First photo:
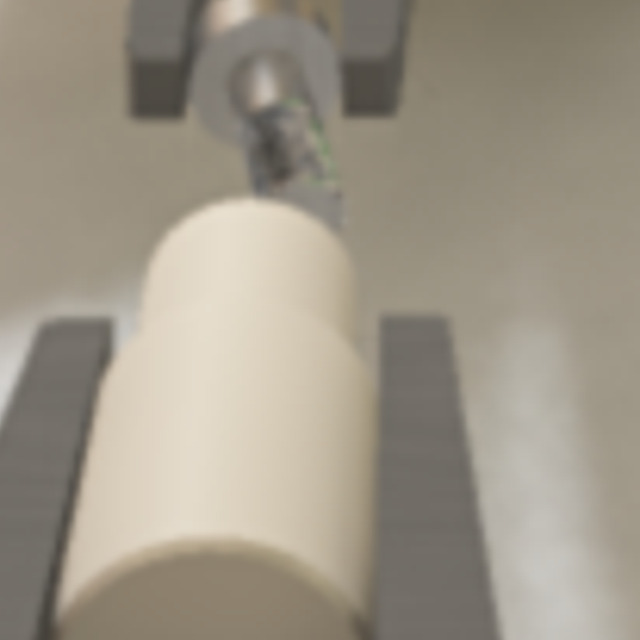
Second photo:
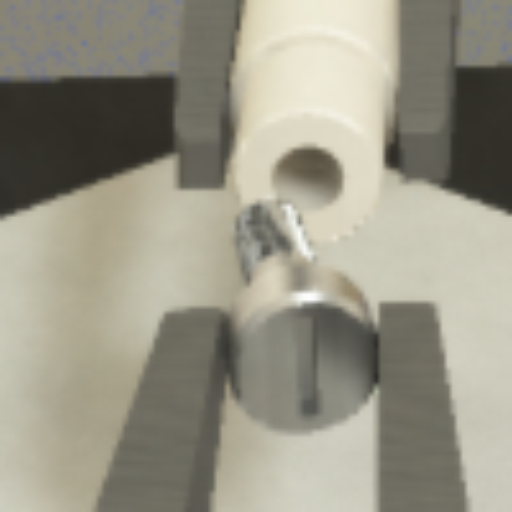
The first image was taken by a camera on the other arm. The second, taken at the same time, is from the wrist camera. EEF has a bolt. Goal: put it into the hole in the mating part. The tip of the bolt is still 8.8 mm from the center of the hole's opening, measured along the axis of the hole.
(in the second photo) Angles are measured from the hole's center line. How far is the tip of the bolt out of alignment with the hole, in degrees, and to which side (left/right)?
10 degrees, left
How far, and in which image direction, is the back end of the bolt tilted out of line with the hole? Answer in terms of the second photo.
10° to the right
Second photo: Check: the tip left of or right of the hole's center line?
Left
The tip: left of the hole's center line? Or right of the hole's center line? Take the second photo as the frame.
Left
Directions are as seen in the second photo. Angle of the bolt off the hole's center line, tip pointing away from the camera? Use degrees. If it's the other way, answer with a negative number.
+5
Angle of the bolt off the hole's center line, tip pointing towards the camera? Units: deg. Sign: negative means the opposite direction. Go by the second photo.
-5
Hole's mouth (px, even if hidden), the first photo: [251, 291]
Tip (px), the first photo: [303, 217]
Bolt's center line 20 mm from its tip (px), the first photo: [263, 70]
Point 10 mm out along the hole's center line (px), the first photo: [260, 212]
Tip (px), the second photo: [267, 228]
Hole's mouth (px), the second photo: [308, 179]
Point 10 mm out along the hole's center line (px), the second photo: [303, 237]
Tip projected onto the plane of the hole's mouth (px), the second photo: [273, 177]
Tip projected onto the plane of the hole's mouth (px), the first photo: [298, 287]
